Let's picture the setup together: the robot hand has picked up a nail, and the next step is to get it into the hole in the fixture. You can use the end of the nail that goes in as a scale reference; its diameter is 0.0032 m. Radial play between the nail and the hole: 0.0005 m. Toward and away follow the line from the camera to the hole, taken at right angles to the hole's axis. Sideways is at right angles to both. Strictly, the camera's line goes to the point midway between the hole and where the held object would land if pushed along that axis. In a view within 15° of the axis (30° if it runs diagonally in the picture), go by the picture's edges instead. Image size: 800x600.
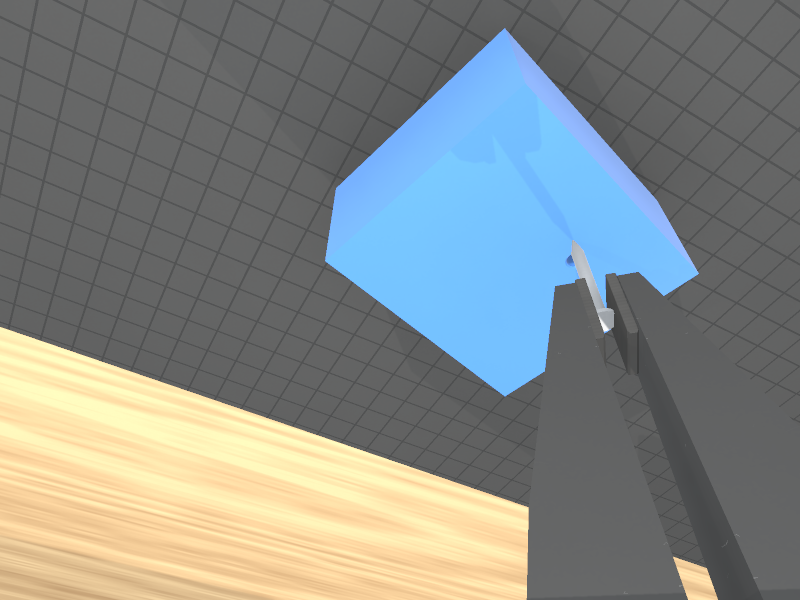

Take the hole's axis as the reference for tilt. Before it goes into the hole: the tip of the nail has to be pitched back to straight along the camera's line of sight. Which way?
Away from the lens
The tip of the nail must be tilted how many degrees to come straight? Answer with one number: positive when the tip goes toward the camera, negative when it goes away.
-6°
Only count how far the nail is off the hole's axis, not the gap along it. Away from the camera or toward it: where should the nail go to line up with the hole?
Away from it
